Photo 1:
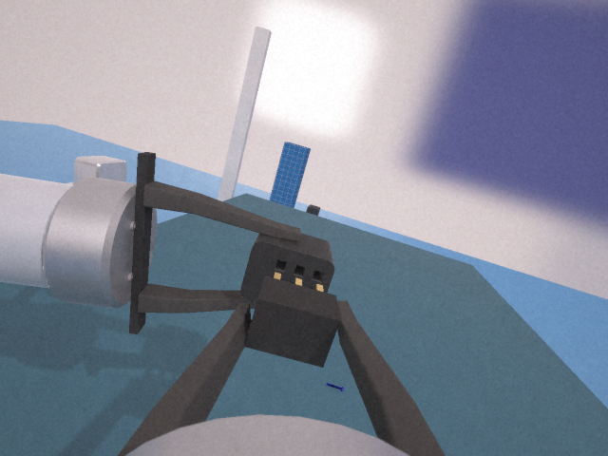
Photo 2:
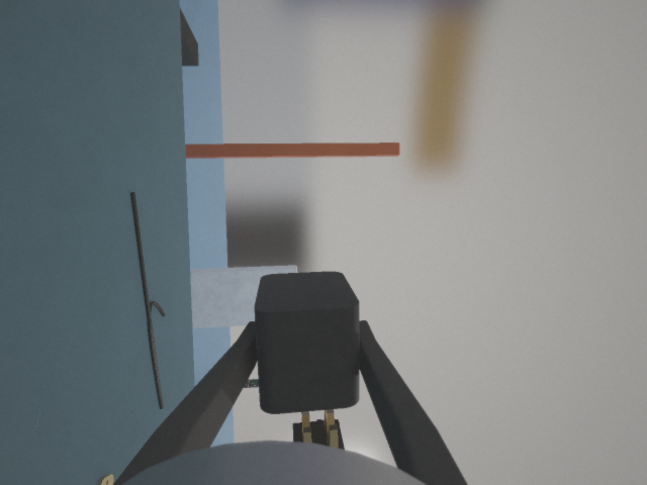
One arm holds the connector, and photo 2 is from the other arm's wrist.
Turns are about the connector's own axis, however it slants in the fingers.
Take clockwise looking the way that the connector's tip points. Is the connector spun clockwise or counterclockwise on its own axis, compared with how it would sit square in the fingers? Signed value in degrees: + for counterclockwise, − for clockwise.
-18

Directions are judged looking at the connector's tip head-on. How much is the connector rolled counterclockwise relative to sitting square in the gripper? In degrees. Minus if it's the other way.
18

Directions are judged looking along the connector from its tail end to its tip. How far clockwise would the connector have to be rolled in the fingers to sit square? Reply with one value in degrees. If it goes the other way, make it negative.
-18

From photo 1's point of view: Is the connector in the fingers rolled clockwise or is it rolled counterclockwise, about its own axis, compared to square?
Clockwise
